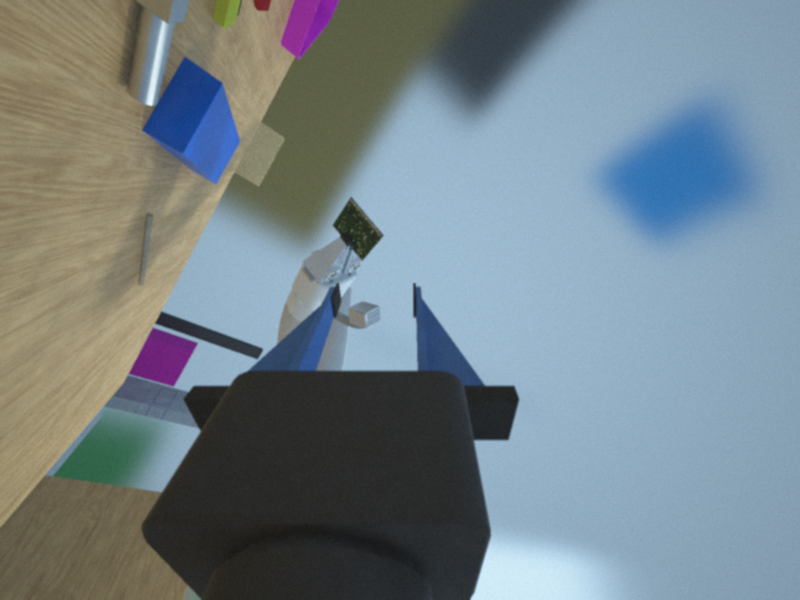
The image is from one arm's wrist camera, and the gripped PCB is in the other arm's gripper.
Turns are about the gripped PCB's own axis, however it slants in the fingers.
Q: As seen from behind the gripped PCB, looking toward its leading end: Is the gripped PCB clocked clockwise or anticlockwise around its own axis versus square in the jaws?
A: Clockwise
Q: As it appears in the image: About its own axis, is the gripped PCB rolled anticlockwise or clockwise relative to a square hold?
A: Anticlockwise
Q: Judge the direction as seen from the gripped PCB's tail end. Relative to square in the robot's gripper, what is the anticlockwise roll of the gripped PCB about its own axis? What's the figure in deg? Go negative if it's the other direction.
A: -6.5
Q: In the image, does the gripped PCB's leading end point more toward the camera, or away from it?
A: Toward
